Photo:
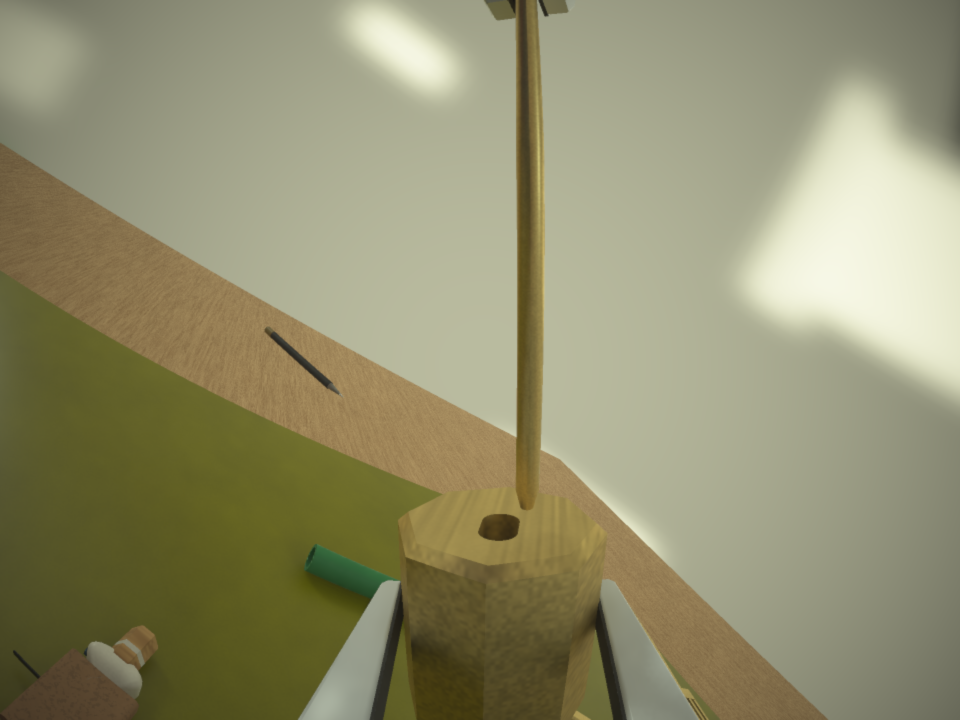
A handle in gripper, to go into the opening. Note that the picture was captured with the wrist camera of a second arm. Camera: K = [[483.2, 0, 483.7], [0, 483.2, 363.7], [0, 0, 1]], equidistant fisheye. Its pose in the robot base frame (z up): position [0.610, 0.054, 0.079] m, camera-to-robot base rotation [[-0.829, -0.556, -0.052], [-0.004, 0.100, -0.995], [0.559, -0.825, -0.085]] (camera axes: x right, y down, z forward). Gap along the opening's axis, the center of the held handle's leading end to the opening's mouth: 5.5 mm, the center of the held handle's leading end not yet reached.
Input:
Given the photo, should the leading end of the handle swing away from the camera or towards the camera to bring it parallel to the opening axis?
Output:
Towards

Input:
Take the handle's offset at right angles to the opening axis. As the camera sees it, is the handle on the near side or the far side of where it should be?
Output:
the near side

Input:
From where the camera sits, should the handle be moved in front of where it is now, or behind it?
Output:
behind

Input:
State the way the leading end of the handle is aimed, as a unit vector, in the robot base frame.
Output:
[-0.56, -0.21, -0.80]

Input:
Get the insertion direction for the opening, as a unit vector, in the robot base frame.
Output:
[-0.55, 0.00, -0.84]

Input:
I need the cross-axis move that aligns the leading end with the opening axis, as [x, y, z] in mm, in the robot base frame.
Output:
[3.7, -1.8, -2.4]
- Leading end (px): (527, 501)
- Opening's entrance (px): (499, 526)
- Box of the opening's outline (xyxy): [478, 513, 519, 540]
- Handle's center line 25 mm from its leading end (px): (530, 359)
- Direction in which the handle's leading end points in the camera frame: [0.02, 0.95, 0.31]
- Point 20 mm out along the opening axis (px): (502, 415)
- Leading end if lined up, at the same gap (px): (500, 497)
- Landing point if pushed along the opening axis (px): (525, 530)
